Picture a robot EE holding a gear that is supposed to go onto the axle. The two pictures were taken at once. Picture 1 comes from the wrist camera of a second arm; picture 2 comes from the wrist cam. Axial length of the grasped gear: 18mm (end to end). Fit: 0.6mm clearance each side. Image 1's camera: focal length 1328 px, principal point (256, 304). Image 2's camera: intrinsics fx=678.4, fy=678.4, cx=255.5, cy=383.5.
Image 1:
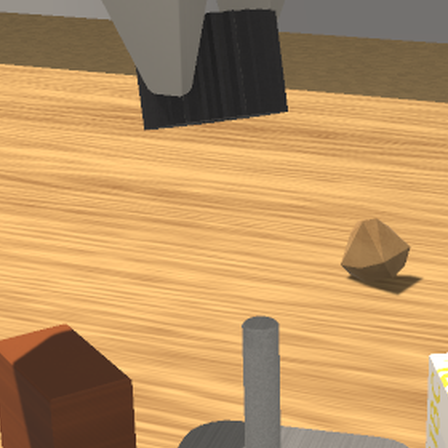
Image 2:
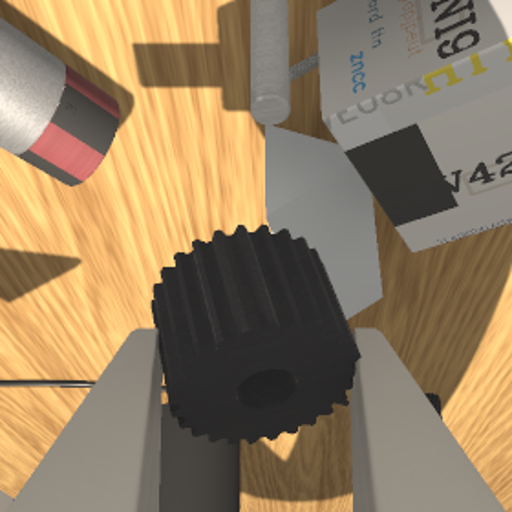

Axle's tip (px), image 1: (260, 322)
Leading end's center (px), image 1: (216, 120)
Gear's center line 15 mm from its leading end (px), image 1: (205, 36)
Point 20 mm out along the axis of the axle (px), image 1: (258, 225)
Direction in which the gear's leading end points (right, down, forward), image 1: [0.13, 0.99, 0.11]
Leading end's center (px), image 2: (239, 294)
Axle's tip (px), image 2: (270, 112)
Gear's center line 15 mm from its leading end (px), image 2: (262, 373)
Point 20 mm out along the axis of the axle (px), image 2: (271, 203)
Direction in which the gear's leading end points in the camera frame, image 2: [-0.22, -0.78, 0.58]
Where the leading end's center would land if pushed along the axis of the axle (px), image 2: (241, 87)
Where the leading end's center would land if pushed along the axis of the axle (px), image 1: (223, 328)
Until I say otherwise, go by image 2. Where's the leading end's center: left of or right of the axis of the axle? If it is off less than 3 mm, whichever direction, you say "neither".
Left
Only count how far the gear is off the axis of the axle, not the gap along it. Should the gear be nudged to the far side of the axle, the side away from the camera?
Yes
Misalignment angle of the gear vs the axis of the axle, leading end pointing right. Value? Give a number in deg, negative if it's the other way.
-13
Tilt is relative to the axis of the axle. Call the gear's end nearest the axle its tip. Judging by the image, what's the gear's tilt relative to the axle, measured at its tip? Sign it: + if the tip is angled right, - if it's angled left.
-13°
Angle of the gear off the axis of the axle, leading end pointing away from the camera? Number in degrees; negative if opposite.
13
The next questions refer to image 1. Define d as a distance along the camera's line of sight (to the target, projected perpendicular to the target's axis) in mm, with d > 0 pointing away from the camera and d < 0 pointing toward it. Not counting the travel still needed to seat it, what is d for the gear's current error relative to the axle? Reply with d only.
-2.0
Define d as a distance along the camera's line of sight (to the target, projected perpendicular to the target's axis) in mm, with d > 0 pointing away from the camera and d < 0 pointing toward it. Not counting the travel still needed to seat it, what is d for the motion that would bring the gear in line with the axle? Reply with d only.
2.0
